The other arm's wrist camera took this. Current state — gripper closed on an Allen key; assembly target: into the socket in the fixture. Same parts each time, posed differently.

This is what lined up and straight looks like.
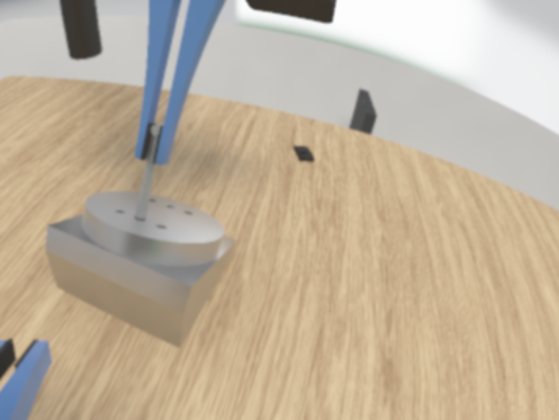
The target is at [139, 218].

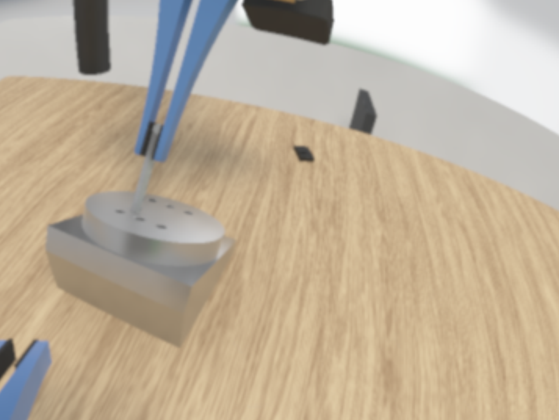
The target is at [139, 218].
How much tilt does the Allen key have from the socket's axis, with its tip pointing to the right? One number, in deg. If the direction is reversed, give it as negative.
-4
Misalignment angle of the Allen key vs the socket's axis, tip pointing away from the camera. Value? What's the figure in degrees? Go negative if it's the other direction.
-5

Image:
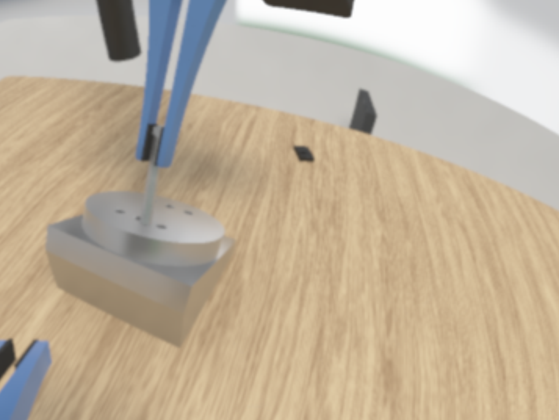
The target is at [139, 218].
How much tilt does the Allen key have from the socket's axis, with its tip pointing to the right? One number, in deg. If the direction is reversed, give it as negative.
3
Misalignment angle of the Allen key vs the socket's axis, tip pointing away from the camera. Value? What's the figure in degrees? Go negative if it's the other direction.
-6

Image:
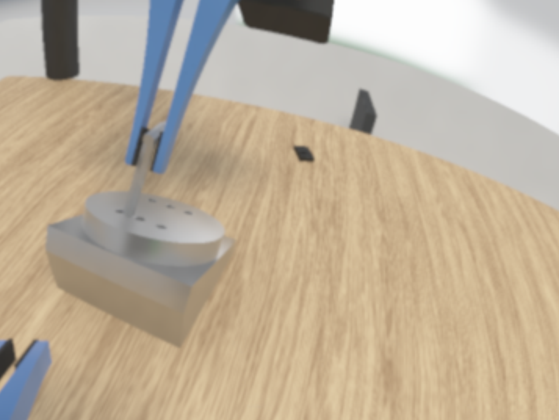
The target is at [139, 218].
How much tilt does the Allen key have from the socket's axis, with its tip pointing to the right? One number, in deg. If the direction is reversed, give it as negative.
-4
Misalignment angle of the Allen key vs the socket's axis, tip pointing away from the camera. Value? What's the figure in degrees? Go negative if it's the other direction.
22

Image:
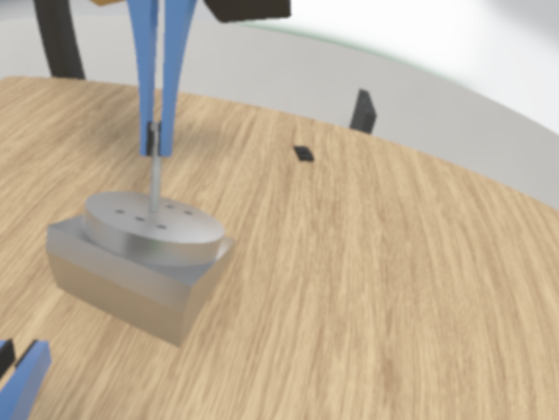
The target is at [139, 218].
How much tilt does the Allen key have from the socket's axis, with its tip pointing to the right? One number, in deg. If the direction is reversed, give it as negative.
10
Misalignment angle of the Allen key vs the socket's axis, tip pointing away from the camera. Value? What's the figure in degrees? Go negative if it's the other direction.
-12
